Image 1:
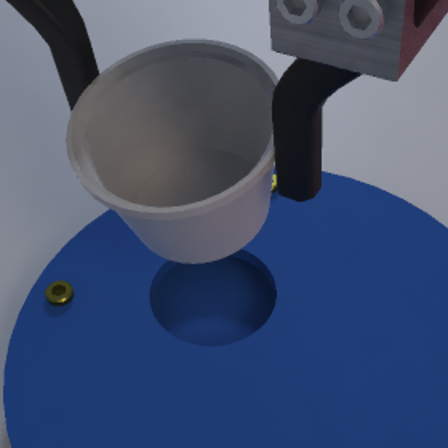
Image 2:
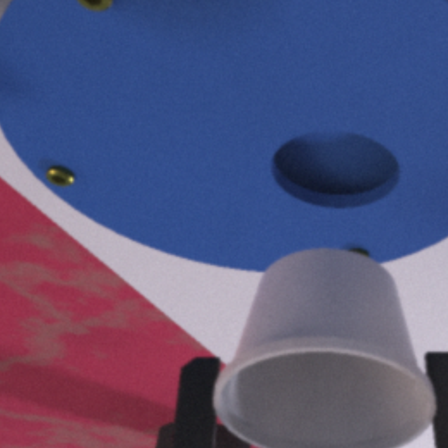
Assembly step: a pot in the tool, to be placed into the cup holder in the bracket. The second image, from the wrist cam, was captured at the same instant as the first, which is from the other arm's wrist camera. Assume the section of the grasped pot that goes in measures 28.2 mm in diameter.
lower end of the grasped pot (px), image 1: (200, 203)
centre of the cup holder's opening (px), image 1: (213, 292)
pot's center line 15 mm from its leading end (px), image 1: (185, 155)
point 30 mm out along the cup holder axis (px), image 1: (207, 204)
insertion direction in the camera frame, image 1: [0.02, 0.59, 0.81]
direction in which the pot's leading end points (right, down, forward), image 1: [0.14, 0.46, 0.88]
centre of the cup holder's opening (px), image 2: (335, 172)
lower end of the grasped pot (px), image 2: (327, 294)
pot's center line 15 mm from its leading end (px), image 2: (325, 361)
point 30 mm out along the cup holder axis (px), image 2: (327, 289)
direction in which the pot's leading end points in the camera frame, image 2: [0.03, -0.63, 0.77]
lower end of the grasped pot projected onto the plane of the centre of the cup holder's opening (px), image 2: (336, 167)
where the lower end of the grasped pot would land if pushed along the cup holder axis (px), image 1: (207, 298)
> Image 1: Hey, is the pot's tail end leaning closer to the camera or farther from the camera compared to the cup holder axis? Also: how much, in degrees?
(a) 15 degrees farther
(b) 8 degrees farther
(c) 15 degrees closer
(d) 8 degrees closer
d
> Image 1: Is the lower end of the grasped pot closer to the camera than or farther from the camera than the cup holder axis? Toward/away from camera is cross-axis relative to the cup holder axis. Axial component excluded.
closer
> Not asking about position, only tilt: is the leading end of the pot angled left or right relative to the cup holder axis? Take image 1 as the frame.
right
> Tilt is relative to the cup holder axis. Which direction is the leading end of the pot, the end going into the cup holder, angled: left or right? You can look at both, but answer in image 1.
right
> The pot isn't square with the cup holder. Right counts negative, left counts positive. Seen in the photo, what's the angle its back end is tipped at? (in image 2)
-2°
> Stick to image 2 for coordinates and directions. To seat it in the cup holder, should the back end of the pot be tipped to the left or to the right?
left
